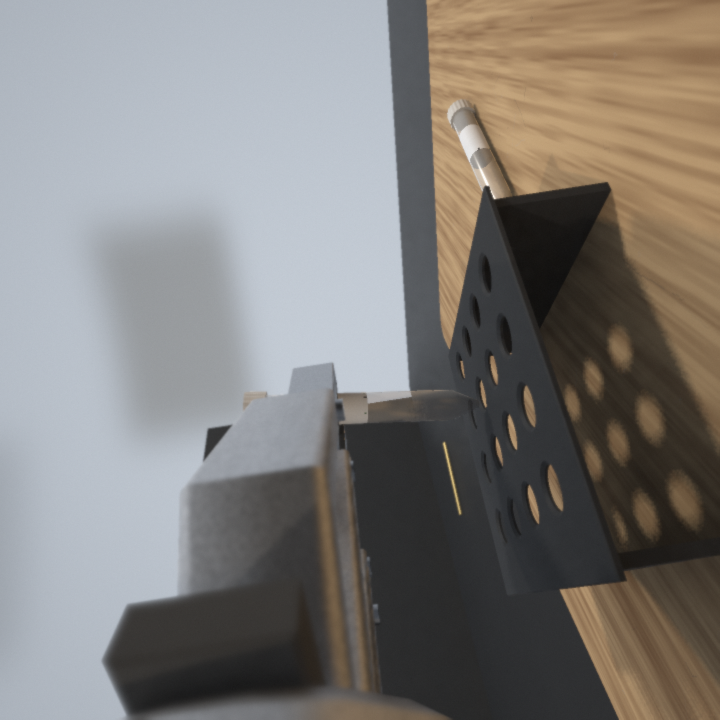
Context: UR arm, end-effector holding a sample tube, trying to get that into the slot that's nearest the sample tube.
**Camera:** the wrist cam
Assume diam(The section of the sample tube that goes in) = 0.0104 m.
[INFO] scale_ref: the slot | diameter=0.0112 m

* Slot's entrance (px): (480, 394)
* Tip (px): (478, 403)
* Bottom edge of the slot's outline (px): (483, 410)
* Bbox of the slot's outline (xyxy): [476, 378, 485, 410]
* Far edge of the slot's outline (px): (477, 395)
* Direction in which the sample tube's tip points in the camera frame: [0.99, -0.02, 0.11]
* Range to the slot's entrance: 18.3 cm
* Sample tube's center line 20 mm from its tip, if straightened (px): (420, 412)
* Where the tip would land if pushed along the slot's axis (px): (484, 403)

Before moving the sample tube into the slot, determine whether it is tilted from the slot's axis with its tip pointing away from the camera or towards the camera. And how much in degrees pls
7° away

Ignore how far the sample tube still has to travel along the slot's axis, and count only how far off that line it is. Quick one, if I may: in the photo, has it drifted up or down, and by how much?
Down, 3 mm

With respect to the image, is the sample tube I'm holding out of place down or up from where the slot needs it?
down

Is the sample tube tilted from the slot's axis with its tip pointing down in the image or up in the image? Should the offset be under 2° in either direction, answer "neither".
Down

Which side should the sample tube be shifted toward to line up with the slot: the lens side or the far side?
the far side

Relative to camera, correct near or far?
Far
